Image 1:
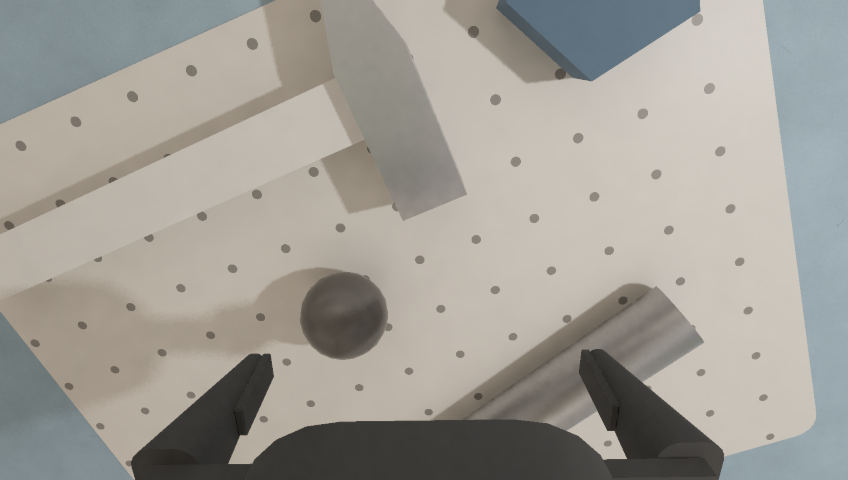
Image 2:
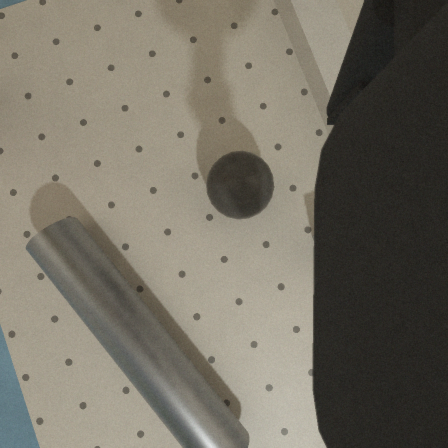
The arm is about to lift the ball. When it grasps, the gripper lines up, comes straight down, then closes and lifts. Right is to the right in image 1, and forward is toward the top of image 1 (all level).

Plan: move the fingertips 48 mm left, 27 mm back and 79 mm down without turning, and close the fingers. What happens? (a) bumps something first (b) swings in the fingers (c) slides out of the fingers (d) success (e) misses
d
